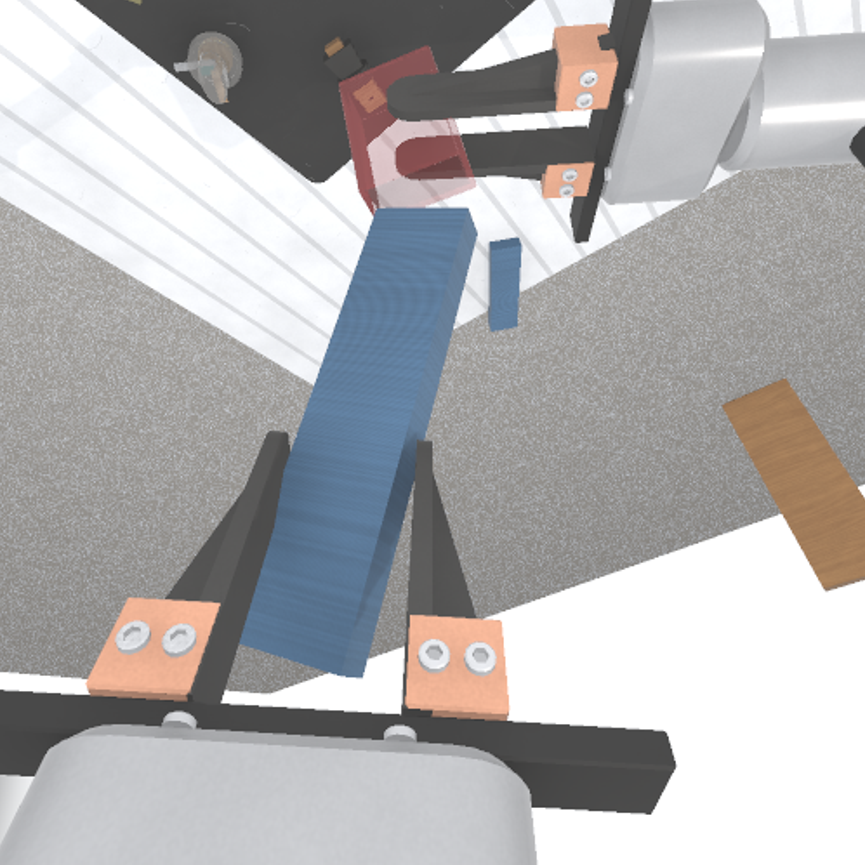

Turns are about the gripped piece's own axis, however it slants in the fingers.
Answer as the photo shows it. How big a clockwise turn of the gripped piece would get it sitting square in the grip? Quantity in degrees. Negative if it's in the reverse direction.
20
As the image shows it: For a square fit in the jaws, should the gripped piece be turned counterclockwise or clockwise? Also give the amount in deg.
clockwise, 20°
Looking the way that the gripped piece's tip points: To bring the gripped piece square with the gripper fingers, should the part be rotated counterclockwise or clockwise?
clockwise
